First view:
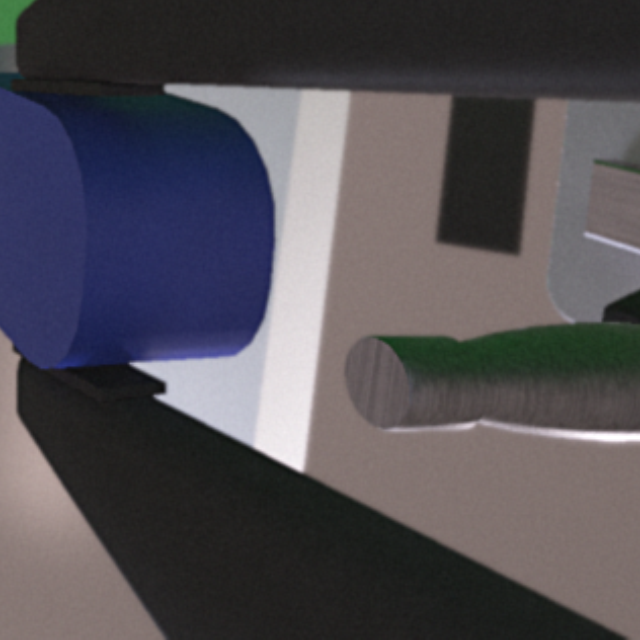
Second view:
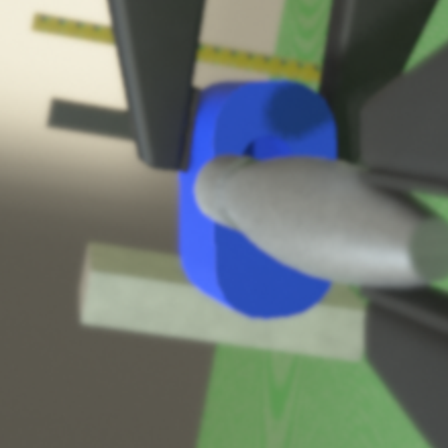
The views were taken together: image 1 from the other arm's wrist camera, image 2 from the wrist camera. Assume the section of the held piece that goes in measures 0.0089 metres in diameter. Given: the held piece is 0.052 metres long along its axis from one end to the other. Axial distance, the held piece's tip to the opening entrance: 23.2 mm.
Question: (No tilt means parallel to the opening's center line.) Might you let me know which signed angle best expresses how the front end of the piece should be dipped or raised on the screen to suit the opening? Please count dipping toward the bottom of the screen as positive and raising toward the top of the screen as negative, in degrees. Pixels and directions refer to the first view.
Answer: +2.7°
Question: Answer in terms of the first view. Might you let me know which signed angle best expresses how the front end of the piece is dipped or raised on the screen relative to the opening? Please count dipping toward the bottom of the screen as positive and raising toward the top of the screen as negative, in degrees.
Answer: -2.7°
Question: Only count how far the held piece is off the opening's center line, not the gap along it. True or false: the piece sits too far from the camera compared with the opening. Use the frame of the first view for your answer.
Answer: True
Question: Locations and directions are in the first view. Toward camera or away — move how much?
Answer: 6.7 mm toward the camera.
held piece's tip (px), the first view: (375, 382)
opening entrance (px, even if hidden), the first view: (178, 230)
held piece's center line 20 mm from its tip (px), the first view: (541, 380)
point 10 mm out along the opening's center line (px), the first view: (275, 228)
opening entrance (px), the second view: (267, 165)
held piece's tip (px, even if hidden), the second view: (226, 188)
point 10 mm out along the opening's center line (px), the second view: (294, 170)
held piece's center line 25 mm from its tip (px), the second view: (302, 210)
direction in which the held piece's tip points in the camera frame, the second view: [-0.30, 0.05, 0.95]
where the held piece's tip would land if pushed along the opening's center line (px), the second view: (170, 172)
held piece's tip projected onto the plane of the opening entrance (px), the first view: (161, 397)
